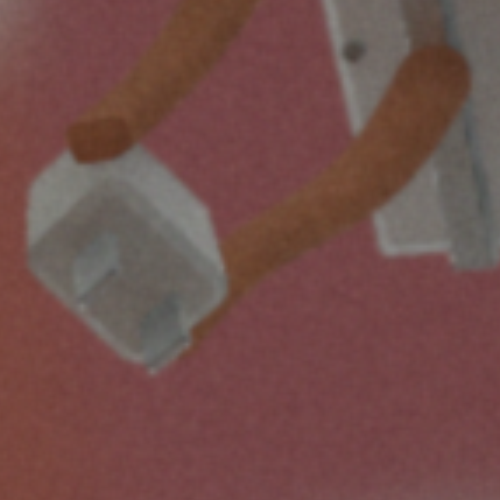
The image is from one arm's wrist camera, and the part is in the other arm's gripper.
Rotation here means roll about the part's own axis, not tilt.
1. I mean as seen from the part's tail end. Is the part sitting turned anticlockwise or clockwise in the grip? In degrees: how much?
27 deg clockwise
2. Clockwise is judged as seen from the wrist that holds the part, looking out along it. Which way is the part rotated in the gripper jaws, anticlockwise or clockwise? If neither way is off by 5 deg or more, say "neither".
clockwise
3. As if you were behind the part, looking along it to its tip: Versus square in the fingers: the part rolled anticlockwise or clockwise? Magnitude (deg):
27 deg clockwise
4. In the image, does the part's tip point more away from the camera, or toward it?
toward
